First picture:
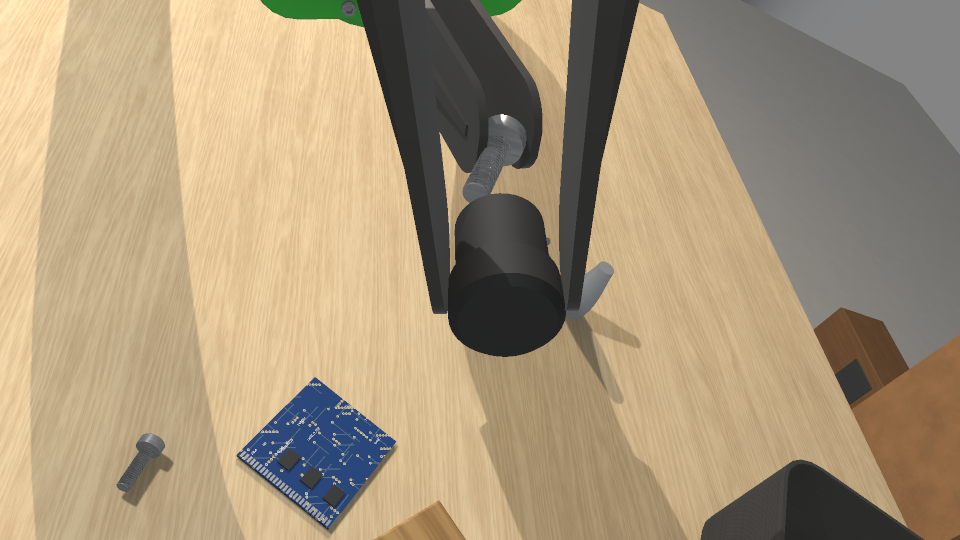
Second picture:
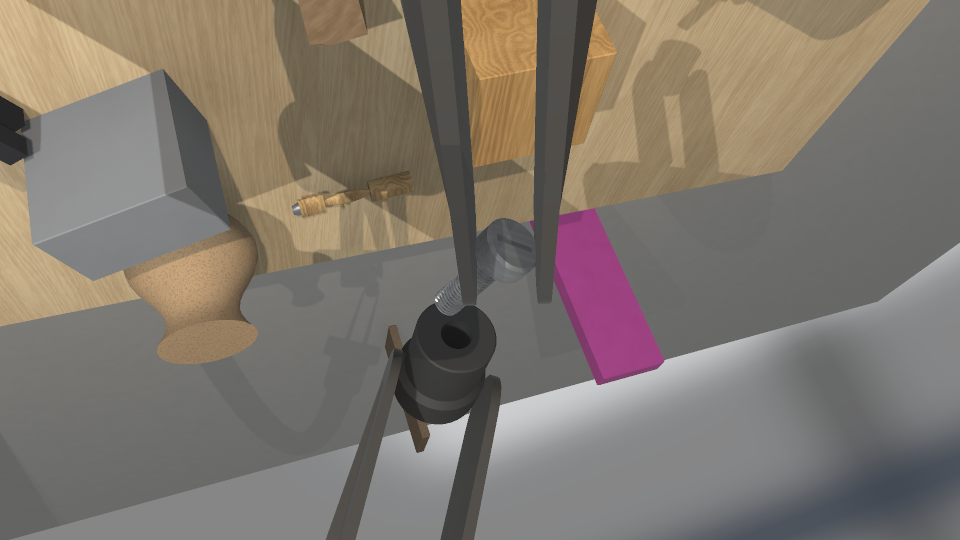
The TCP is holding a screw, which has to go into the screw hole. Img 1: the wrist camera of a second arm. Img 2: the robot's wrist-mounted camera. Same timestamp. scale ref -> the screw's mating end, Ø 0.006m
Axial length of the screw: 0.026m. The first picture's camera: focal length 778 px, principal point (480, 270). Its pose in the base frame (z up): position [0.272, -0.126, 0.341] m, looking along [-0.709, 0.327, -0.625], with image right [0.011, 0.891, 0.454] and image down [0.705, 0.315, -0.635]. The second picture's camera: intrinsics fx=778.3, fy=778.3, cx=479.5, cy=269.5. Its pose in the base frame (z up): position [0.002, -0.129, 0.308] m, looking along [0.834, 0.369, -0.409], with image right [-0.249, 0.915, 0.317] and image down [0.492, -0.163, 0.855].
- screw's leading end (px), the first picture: (474, 194)
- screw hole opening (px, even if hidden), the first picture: (499, 228)
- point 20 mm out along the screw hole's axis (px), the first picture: (494, 172)
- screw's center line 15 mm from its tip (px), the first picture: (493, 158)
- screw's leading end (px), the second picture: (446, 303)
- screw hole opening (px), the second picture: (456, 334)
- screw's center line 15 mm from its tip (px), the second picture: (484, 270)
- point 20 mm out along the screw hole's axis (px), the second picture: (477, 286)
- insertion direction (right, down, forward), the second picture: [-0.23, 0.54, 0.81]
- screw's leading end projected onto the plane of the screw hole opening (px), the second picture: (436, 330)
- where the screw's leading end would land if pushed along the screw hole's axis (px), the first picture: (476, 228)
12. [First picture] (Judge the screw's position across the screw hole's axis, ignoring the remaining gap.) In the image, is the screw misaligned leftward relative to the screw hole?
Yes
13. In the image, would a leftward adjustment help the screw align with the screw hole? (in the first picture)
No
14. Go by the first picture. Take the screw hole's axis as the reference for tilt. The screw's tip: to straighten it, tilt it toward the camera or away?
Away, by 2.2°.
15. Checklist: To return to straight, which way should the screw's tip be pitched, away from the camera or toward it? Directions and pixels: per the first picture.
The tip should be pitched 2.2° away from the camera.
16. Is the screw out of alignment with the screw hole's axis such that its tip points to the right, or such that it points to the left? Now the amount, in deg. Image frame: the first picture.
17.8 degrees left
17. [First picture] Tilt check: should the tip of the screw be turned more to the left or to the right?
right
